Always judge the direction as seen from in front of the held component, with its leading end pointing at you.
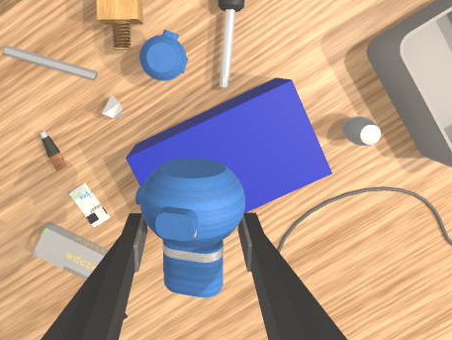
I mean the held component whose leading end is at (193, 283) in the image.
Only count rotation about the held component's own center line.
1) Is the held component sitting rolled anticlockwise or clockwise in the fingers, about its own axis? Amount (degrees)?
anticlockwise, 15 degrees

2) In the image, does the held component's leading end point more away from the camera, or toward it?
away
